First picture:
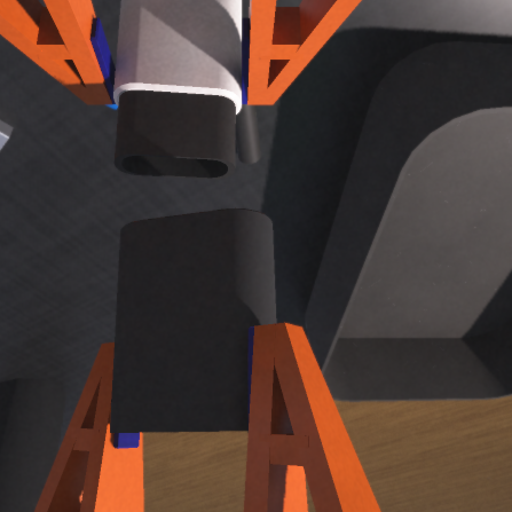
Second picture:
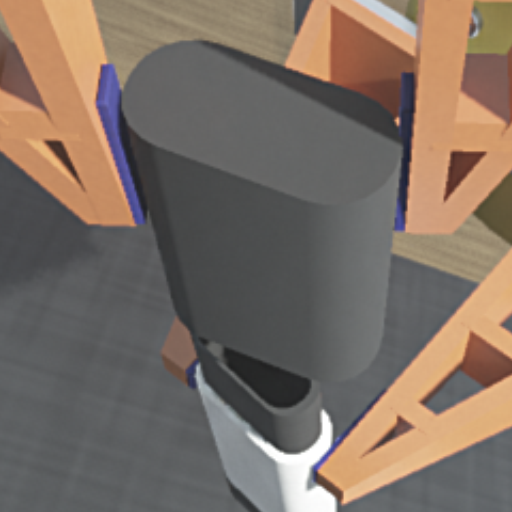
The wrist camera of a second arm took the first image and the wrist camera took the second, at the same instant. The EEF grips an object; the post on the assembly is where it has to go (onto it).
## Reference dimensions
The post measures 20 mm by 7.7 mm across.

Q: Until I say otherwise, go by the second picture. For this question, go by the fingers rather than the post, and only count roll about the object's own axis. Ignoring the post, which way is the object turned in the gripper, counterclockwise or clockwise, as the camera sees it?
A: It's turned clockwise in the gripper.
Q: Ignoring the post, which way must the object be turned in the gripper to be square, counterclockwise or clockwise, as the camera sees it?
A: It must be turned counterclockwise in the gripper.
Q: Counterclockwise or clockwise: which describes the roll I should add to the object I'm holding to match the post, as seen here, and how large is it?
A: Clockwise, 23°.
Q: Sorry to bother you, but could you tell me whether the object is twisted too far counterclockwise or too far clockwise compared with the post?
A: Counterclockwise
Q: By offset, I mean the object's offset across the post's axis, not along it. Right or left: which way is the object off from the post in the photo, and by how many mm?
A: Right, 4 mm
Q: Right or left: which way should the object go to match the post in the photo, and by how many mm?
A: Left, 4 mm
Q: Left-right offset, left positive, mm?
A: -4 mm
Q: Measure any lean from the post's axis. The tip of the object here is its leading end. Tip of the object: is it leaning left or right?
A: Left.
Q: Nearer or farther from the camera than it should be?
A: nearer
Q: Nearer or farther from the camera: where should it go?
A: farther
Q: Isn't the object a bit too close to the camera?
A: Yes
